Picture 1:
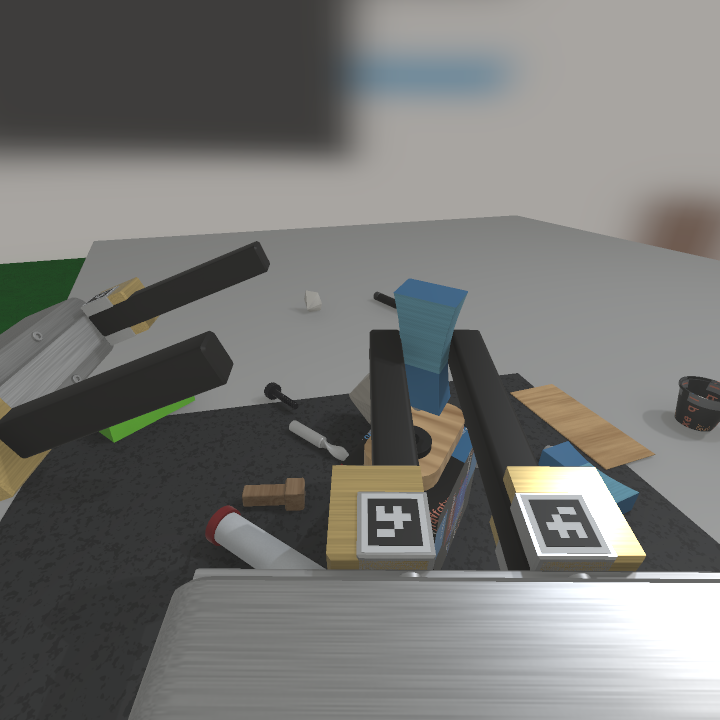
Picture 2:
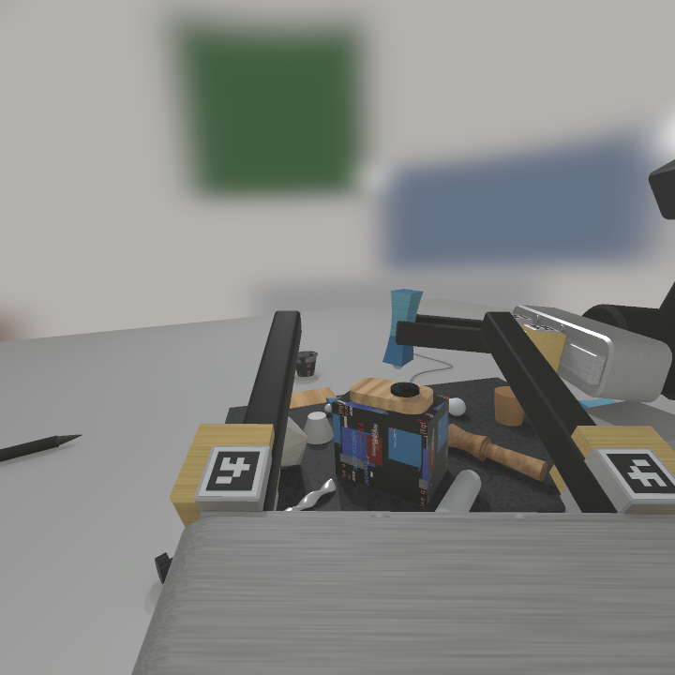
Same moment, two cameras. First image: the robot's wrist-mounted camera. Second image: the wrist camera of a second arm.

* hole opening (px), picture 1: [408, 437]
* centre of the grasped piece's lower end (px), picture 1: [418, 407]
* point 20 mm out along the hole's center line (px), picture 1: [412, 402]
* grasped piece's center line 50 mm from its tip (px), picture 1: [428, 313]
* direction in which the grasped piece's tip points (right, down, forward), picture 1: [0.00, 0.81, 0.58]
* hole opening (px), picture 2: [404, 387]
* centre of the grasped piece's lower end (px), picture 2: [397, 368]
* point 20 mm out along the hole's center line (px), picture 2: [404, 362]
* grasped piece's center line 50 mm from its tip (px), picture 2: [405, 303]
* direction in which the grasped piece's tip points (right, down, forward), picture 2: [-0.08, 0.96, 0.26]
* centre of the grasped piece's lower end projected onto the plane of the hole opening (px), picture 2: [397, 385]
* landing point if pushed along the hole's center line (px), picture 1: [415, 431]

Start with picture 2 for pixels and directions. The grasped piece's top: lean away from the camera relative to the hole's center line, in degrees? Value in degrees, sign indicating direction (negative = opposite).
-1

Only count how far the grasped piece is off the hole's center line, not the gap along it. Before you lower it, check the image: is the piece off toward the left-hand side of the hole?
Yes

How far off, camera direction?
3.2 mm too far from the camera.

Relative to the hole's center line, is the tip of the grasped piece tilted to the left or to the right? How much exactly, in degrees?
left, 7 degrees

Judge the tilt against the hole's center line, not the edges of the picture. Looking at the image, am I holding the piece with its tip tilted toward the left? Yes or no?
Yes

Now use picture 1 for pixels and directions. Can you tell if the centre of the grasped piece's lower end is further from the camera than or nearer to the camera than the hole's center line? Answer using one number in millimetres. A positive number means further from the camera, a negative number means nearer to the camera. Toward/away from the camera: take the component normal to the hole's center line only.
+5.8

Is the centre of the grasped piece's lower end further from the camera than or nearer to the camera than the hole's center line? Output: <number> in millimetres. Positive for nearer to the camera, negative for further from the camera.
-5.8
